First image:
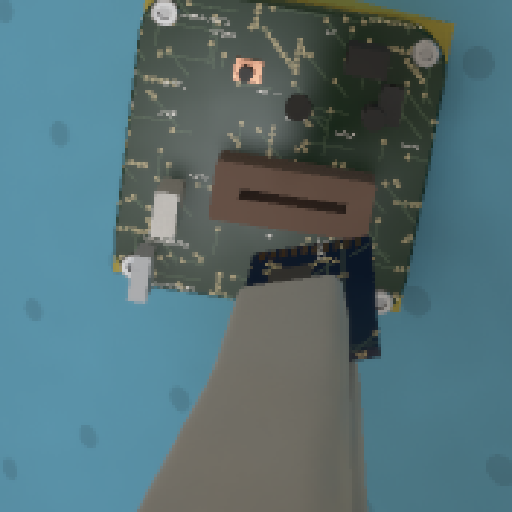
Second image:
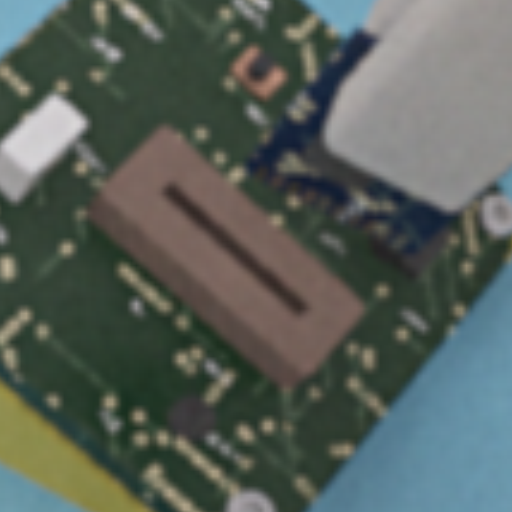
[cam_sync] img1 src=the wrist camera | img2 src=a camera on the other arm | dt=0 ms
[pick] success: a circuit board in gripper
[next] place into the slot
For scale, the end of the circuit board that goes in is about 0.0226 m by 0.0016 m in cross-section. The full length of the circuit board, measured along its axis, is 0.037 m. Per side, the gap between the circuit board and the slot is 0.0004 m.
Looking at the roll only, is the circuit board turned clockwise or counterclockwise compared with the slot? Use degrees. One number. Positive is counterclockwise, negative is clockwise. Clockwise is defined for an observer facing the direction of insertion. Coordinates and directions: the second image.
19

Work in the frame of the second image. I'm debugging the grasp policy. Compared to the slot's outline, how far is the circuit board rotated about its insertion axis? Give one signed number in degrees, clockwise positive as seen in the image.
-19°

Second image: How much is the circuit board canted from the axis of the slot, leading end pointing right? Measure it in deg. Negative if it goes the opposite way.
1

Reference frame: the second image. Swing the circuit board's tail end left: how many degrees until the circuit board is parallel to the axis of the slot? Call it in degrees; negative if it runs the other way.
-1

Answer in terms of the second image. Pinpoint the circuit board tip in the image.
[329, 209]

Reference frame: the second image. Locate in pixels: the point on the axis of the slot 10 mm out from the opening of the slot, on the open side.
[262, 220]

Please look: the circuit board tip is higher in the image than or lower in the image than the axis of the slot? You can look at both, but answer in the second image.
lower

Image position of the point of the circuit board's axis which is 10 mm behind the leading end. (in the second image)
[359, 179]

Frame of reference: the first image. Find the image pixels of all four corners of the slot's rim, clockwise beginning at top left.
[239, 188], [347, 204], [345, 214], [237, 198]

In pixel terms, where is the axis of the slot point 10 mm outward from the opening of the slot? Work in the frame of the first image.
[289, 220]

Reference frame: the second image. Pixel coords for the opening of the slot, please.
[236, 250]

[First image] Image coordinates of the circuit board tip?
[312, 247]

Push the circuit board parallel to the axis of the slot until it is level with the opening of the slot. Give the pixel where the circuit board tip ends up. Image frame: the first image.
[315, 203]

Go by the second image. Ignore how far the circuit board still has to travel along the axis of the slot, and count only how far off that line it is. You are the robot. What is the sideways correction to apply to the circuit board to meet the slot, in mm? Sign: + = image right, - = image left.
-4.2 mm

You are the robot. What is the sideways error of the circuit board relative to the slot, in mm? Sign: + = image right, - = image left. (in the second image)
+4.2 mm

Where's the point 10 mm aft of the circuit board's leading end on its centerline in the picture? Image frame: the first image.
[310, 273]

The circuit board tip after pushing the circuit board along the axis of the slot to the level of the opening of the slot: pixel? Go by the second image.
[266, 275]

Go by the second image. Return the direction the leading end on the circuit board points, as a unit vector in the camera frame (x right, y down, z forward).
[-0.44, 0.27, 0.86]

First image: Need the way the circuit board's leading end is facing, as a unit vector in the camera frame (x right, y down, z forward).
[0.00, -0.24, 0.97]

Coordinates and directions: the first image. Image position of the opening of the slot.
[292, 201]
